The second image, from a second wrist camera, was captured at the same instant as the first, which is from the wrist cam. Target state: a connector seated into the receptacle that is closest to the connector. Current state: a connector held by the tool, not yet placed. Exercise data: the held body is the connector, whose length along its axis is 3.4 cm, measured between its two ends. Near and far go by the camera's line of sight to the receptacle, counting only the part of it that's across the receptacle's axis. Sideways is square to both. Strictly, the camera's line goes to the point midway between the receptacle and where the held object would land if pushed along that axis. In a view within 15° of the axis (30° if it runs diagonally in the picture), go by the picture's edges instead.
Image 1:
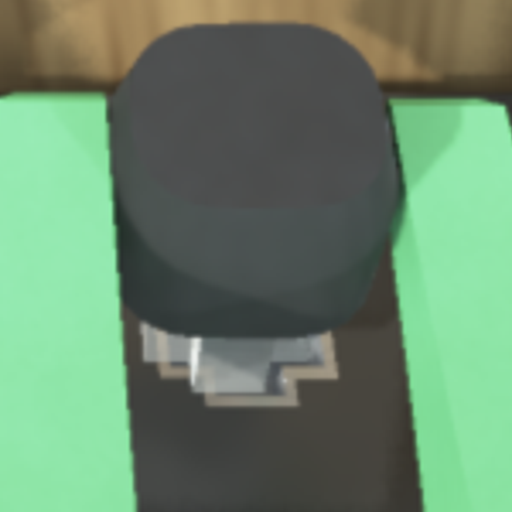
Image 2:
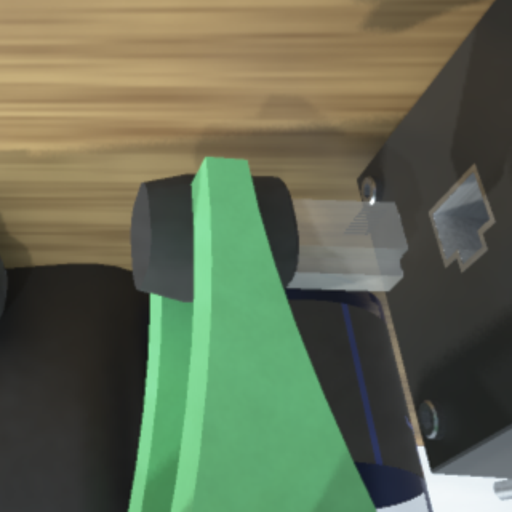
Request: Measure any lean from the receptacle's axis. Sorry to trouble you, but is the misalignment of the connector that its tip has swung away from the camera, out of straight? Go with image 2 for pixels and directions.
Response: No

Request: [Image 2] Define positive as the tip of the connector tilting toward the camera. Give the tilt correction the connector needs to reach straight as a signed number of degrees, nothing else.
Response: -2

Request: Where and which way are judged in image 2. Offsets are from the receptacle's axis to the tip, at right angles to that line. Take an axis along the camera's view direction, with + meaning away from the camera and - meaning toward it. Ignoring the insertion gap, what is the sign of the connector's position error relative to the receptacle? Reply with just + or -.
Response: +

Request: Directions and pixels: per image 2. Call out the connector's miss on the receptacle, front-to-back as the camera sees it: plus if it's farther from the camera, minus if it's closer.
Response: +1.1 mm

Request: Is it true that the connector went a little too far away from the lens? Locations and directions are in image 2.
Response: Yes

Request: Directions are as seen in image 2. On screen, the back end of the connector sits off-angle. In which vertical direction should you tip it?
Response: Up

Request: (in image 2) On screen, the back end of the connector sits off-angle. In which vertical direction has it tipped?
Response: Down

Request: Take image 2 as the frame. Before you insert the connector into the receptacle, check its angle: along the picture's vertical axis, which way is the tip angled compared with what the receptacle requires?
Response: Up

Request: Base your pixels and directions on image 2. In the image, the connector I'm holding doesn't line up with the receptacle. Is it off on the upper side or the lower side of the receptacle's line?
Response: lower

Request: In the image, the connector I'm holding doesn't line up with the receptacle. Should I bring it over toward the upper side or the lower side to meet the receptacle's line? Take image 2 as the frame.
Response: upper

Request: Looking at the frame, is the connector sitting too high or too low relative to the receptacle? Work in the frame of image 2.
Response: Too low
